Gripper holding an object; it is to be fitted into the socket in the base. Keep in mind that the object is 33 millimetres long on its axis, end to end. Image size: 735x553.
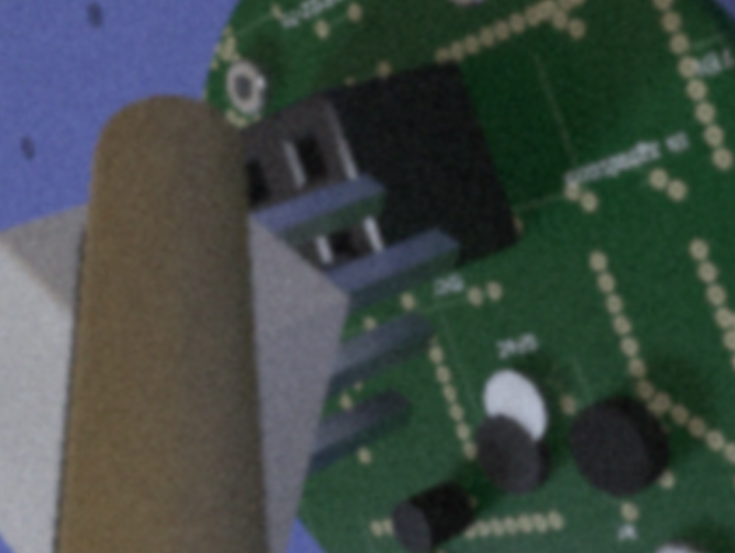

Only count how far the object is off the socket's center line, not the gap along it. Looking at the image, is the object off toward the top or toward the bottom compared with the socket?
It's off toward the bottom of the image.
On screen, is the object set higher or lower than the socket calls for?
lower
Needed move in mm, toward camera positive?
-12 mm
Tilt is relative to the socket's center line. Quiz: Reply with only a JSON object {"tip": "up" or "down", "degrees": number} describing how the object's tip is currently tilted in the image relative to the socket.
{"tip": "up", "degrees": 2}
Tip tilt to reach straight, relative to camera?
2° away from the camera.
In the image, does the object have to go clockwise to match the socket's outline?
Yes.
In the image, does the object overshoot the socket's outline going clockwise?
No.
